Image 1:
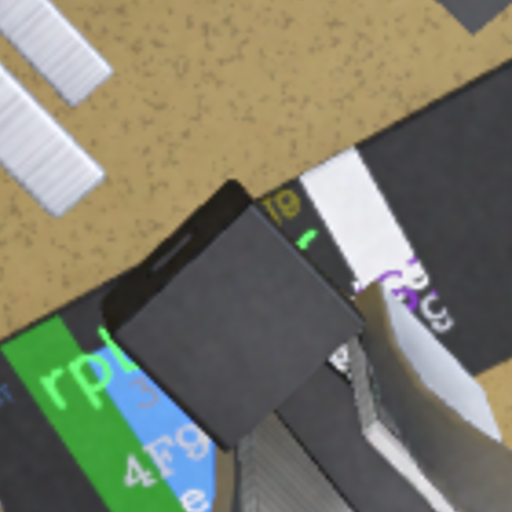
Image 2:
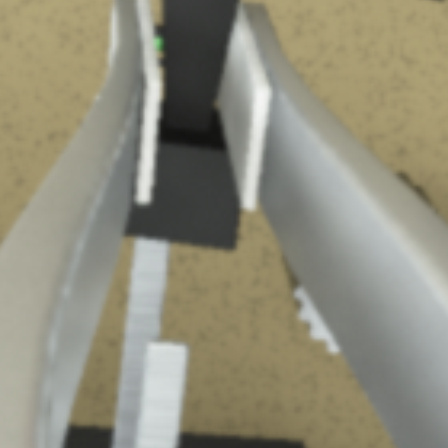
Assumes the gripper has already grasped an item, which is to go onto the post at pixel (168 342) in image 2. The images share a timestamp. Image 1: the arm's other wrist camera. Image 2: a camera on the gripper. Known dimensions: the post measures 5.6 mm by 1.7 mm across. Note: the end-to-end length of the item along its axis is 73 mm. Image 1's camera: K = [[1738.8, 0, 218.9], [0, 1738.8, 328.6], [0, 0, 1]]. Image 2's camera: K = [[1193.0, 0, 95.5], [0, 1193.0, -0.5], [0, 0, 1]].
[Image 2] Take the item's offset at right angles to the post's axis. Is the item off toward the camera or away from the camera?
away from the camera
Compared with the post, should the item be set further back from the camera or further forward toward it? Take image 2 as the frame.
Further forward
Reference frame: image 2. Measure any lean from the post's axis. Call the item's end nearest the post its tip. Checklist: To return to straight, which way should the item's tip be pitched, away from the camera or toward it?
The tip should be pitched 3° toward the camera.
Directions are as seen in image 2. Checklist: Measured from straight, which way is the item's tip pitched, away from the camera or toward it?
The tip is pitched 3° away from the camera.
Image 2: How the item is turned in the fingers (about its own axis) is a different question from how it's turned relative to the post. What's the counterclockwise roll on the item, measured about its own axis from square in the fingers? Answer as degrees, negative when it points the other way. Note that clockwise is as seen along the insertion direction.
-9
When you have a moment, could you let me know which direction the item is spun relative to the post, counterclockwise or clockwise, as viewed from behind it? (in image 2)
Clockwise
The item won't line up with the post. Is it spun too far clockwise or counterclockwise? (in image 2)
It's spun 9° too far clockwise.
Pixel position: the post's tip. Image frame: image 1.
(81, 197)
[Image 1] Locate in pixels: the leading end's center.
(171, 253)
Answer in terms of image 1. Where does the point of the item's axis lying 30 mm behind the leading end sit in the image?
(397, 484)
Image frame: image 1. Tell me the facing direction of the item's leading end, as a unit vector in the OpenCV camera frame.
[-0.68, -0.69, -0.26]
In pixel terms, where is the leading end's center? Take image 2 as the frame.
(177, 219)
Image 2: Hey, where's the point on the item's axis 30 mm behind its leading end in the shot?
(198, 16)
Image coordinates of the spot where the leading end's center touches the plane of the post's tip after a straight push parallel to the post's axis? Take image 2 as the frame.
(168, 292)
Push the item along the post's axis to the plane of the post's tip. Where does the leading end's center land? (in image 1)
(80, 158)
